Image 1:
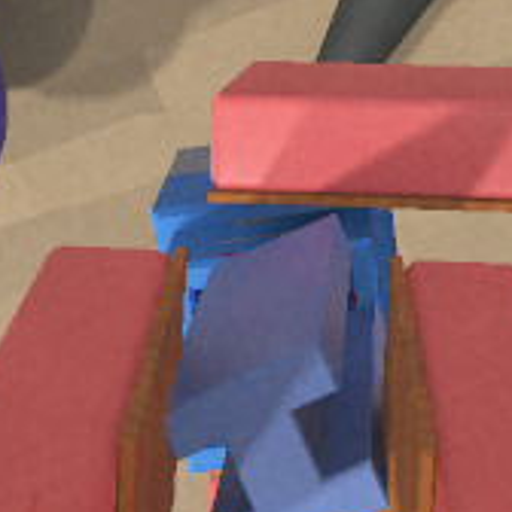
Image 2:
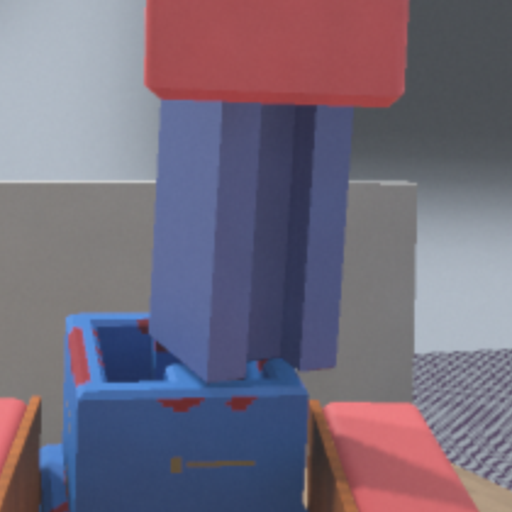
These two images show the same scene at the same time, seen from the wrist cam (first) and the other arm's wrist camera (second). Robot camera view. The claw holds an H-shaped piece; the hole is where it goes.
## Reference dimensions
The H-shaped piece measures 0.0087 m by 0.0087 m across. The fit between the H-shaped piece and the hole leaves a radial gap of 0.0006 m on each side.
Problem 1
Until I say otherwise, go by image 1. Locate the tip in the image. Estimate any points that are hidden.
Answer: (301, 301)

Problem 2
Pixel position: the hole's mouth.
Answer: (280, 357)

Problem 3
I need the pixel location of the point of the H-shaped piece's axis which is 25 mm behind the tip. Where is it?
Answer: (277, 433)

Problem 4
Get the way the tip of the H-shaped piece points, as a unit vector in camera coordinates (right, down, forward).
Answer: [-0.01, -0.01, 1.00]

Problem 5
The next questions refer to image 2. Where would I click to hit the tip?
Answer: (240, 352)

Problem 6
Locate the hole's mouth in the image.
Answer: (180, 347)

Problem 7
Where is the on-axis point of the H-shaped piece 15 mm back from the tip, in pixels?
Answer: (254, 114)

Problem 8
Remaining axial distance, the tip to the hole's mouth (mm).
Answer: 0.3 mm

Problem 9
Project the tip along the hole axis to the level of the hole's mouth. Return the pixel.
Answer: (239, 357)

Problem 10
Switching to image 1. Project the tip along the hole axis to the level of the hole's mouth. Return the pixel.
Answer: (301, 299)

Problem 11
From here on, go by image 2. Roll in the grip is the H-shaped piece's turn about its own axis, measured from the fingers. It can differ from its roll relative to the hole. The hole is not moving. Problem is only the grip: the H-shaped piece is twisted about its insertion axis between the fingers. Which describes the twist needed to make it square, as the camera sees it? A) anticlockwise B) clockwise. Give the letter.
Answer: B

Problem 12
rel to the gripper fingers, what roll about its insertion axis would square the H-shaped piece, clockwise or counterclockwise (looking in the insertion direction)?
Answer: clockwise

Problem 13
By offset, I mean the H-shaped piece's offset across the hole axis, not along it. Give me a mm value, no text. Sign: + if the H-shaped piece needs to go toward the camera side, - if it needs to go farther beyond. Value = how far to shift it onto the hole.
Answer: -1.2

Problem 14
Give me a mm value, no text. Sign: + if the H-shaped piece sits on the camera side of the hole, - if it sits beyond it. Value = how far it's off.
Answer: 1.2

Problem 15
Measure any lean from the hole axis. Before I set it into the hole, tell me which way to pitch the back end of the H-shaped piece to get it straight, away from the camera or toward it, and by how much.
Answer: Toward the camera by 2°

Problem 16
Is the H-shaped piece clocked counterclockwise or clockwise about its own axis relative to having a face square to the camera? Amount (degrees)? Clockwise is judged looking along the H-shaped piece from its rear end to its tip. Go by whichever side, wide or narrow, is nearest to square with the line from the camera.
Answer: counterclockwise, 28 degrees

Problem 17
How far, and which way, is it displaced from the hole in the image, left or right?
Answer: 3.8 mm right

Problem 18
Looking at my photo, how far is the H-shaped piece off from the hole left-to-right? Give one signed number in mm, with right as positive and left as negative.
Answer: +3.8 mm

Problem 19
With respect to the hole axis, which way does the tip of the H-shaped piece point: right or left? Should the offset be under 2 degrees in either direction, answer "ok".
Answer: ok

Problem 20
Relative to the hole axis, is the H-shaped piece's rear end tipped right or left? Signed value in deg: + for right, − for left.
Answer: 1

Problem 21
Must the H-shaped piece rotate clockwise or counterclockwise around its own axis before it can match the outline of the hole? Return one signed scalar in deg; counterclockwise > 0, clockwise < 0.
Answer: -17

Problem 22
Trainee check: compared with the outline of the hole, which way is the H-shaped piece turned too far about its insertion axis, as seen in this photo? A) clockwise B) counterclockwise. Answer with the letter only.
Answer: B

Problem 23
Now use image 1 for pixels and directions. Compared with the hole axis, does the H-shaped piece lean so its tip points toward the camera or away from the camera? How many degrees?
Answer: away, 1 degree
